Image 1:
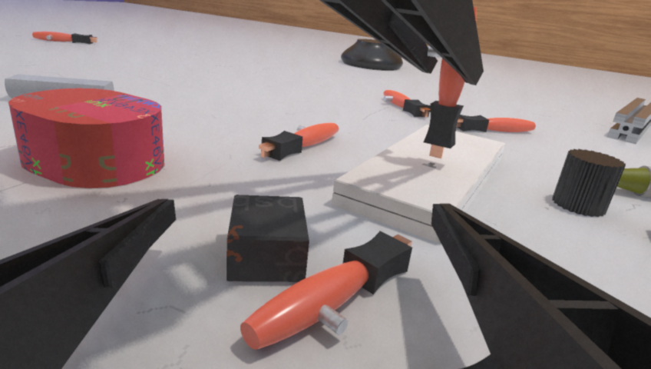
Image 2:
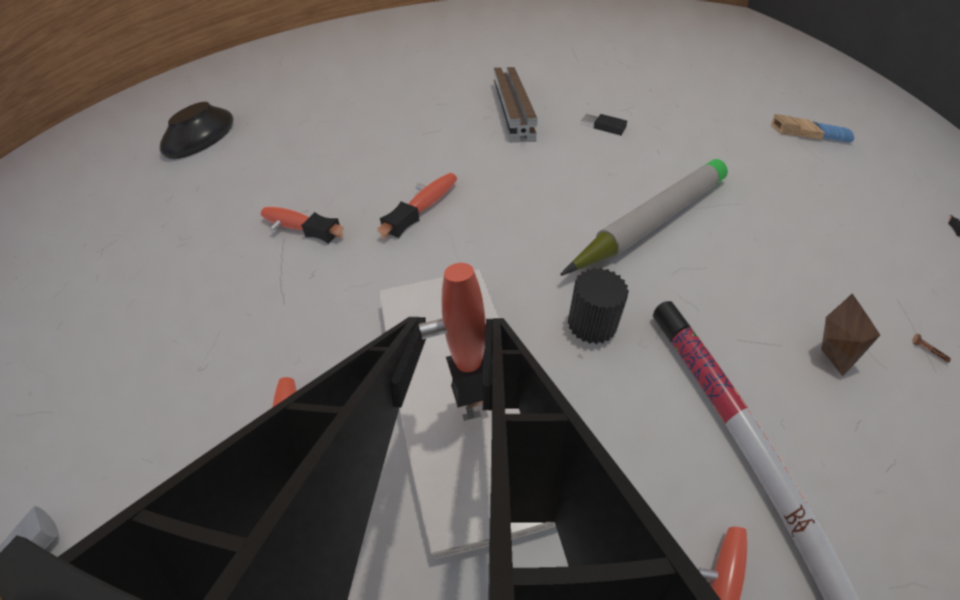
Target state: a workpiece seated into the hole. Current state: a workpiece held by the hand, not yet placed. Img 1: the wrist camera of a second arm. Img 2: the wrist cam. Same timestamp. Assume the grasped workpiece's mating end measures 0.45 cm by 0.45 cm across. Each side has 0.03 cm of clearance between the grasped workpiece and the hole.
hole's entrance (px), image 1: (430, 164)
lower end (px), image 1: (436, 155)
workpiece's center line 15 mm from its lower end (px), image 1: (445, 115)
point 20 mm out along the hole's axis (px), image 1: (442, 110)
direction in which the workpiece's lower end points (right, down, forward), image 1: [-0.09, 0.91, 0.40]
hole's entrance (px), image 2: (470, 411)
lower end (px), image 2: (472, 400)
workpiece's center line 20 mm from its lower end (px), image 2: (468, 360)
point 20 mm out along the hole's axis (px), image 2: (467, 373)
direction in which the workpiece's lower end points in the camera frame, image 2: [0.04, 0.66, 0.75]
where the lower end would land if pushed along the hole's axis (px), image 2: (473, 405)
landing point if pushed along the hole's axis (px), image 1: (435, 164)
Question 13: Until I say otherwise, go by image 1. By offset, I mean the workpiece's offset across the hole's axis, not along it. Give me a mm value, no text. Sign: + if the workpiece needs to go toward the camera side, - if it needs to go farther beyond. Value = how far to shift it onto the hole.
1.1
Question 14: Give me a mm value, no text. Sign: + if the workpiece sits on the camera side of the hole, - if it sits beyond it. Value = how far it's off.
-1.1
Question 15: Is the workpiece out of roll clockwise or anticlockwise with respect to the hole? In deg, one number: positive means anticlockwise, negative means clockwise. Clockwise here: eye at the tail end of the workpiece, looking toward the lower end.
2
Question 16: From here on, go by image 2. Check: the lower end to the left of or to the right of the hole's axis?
right
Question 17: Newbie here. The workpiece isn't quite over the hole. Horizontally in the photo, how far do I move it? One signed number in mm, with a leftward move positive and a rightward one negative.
+0.9 mm
